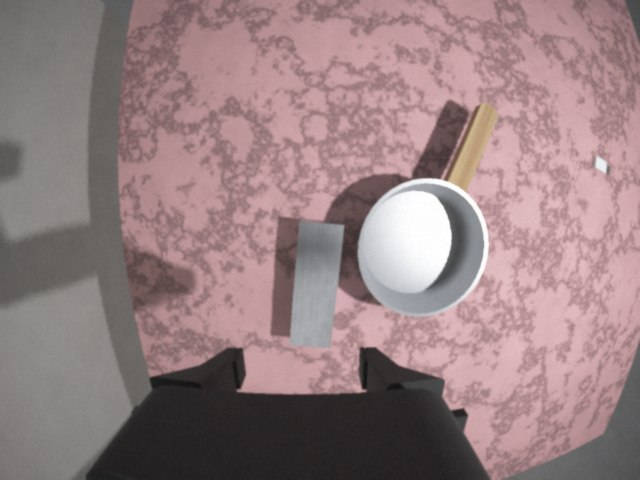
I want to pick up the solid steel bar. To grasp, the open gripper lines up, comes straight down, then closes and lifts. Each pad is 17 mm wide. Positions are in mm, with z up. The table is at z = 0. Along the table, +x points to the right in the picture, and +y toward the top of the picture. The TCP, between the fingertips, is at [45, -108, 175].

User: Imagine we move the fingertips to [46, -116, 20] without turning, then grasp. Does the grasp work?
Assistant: Yes

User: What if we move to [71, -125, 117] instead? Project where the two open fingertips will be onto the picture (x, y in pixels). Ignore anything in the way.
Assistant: [299, 342] and [384, 339]

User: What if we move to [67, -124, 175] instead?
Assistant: [286, 387] and [395, 383]

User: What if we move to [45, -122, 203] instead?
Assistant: [236, 413] and [364, 414]

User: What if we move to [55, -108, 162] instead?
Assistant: [265, 351] and [372, 350]

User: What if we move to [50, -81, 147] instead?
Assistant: [260, 299] and [363, 297]

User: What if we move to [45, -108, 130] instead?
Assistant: [258, 328] and [350, 327]

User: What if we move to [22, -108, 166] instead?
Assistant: [209, 350] and [315, 353]
